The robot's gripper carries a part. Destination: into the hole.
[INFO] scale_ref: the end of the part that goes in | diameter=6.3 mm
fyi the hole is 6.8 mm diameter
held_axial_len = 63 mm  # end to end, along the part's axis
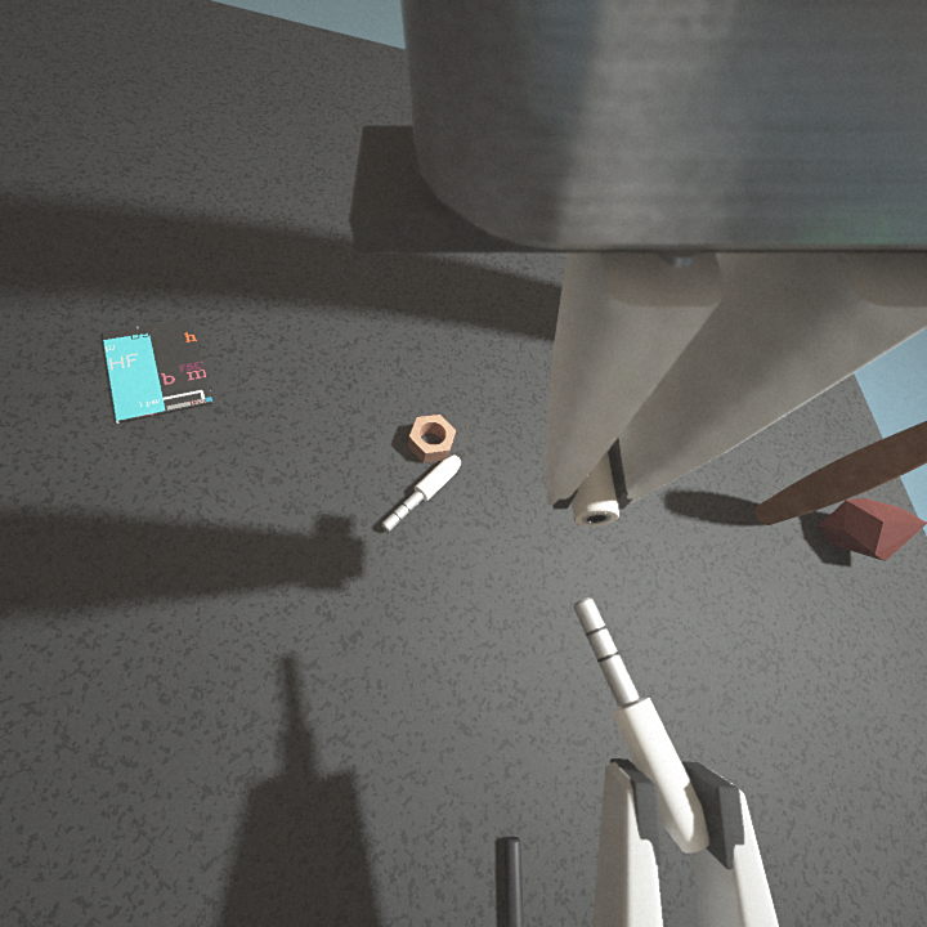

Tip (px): (581, 600)
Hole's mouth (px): (596, 518)
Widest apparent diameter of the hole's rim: 21 px
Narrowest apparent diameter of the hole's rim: 7 px
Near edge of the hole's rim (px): (596, 514)
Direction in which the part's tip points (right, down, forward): [-0.34, -0.84, 0.42]
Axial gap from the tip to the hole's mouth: 27.8 mm
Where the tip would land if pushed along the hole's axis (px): (570, 515)
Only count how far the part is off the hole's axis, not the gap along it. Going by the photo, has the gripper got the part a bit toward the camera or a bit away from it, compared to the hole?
A bit toward the camera, 5.0 mm.
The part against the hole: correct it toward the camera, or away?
away
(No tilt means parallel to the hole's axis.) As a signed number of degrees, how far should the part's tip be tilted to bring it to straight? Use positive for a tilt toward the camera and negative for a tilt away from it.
-7°
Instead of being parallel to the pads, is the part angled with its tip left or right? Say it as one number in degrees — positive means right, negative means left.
-22
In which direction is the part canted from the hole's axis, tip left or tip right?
Left
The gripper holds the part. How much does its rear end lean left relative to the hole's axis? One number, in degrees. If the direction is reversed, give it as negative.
-18
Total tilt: 19 degrees
